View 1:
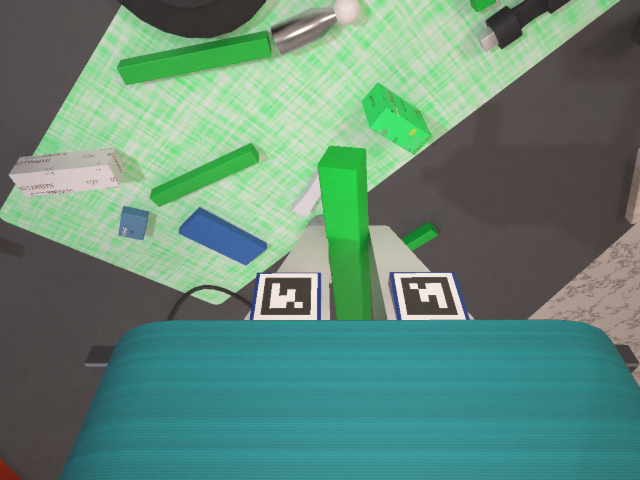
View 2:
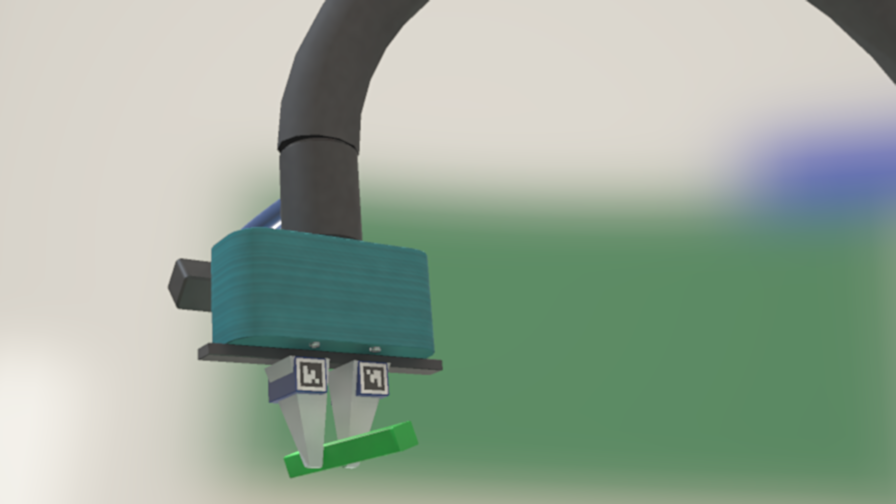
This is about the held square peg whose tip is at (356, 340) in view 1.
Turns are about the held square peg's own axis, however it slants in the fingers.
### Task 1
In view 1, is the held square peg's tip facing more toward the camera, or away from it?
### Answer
Away
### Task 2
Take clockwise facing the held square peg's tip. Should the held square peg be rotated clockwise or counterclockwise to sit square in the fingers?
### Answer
Clockwise
